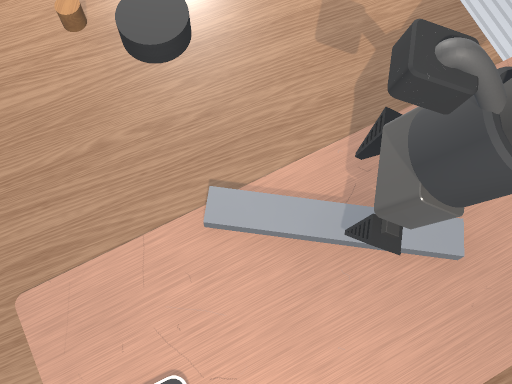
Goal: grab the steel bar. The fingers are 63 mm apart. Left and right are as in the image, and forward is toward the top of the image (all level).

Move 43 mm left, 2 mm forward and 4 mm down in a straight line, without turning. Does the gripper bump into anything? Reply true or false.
false
